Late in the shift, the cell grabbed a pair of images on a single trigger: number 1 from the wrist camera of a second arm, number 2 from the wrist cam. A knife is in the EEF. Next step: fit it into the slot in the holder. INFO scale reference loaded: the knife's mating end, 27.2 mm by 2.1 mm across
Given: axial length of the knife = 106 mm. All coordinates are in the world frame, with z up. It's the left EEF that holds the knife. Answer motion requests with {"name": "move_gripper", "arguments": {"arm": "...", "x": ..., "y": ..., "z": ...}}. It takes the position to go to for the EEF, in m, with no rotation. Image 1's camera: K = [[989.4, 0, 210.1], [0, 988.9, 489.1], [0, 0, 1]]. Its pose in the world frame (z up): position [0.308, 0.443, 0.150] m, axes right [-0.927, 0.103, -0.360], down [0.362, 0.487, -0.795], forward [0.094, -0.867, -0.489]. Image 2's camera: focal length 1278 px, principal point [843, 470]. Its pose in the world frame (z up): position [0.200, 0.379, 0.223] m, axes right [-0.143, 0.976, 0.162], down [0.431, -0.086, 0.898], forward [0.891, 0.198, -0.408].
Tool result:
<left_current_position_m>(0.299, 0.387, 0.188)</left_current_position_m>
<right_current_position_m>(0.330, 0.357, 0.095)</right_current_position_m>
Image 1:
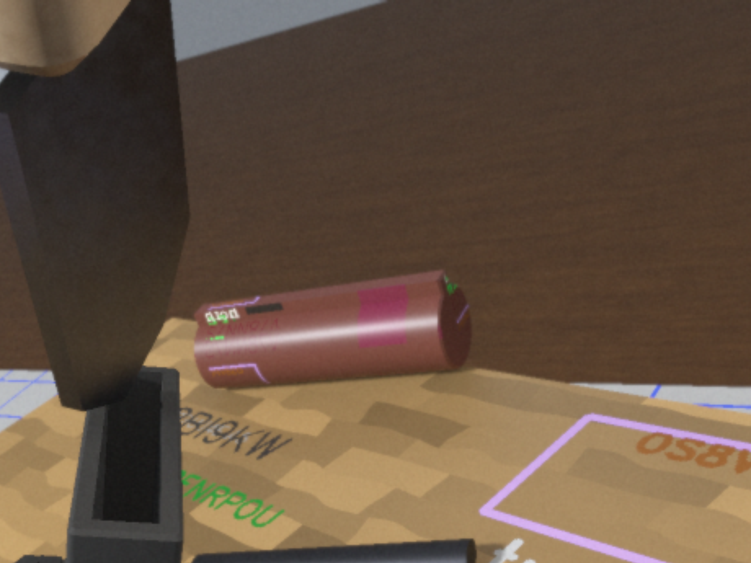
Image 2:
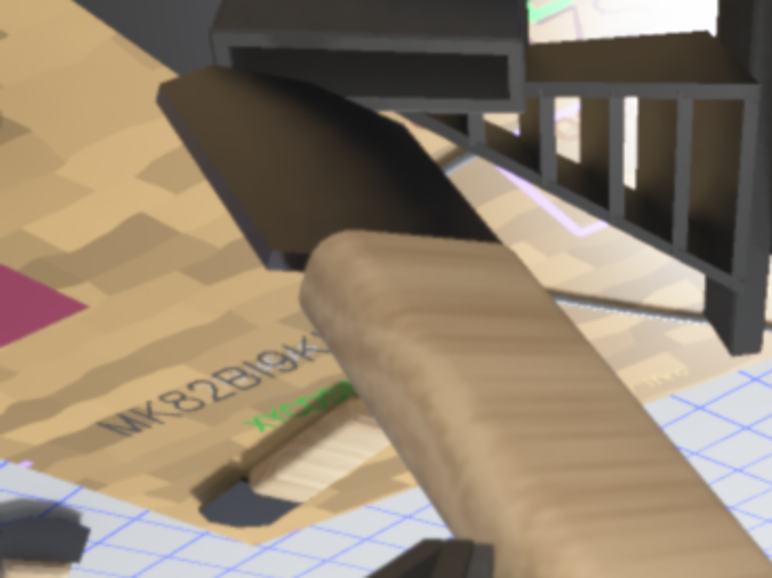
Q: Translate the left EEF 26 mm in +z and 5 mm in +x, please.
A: {"name": "move_gripper", "arguments": {"arm": "left", "x": 0.304, "y": 0.387, "z": 0.214}}
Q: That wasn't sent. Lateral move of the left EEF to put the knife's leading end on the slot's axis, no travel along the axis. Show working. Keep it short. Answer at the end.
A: Now at (0.299, 0.387, 0.188)
Move by (0.001, 0.012, 0.000)
x: 0.299 + 0.001 = 0.300
y: 0.387 + 0.012 = 0.399
z: 0.188 + 0.000 = 0.188
Answer: {"name": "move_gripper", "arguments": {"arm": "left", "x": 0.300, "y": 0.399, "z": 0.188}}
